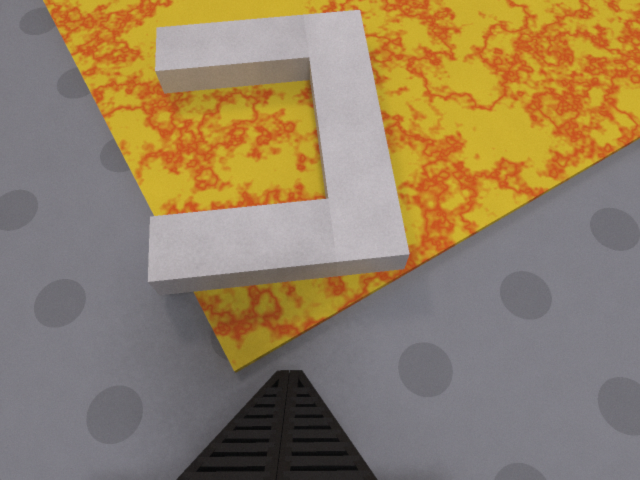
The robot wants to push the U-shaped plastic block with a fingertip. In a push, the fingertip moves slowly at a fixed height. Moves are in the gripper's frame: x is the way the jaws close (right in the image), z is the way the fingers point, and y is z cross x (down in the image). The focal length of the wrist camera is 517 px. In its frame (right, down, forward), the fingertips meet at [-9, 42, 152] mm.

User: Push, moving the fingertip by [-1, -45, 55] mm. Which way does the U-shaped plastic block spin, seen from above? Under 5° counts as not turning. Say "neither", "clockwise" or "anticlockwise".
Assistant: neither

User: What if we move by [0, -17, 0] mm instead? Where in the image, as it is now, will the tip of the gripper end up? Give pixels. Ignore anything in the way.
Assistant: [288, 335]

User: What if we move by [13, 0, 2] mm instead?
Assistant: [334, 378]

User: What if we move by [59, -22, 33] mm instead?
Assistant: [471, 263]

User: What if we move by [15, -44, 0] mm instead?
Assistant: [343, 247]
